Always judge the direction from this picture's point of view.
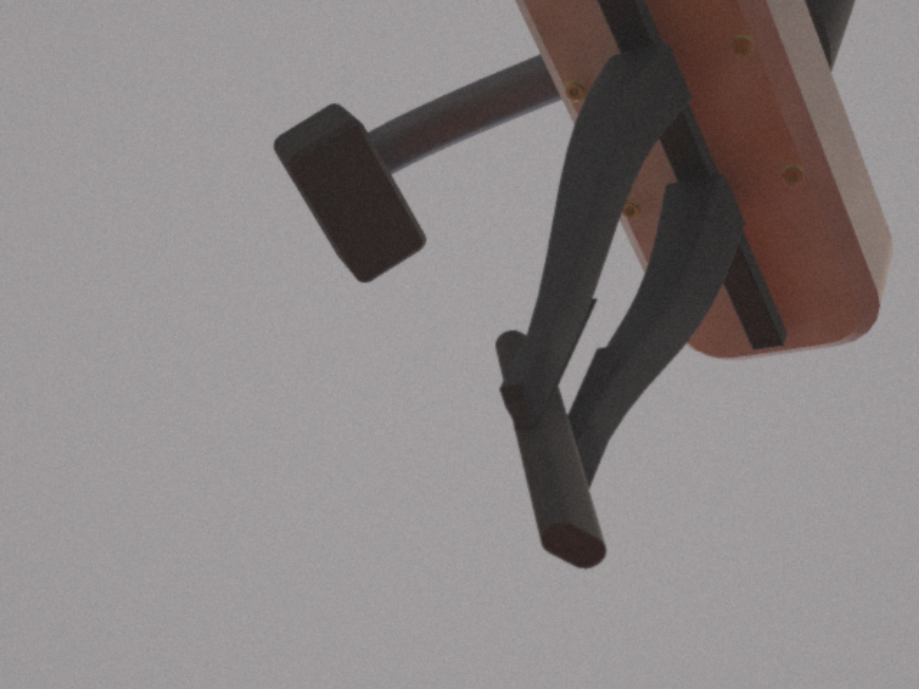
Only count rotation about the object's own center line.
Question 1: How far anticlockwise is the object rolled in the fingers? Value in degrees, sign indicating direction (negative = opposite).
29.1
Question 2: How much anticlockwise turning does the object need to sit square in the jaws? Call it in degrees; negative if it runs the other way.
-29.1
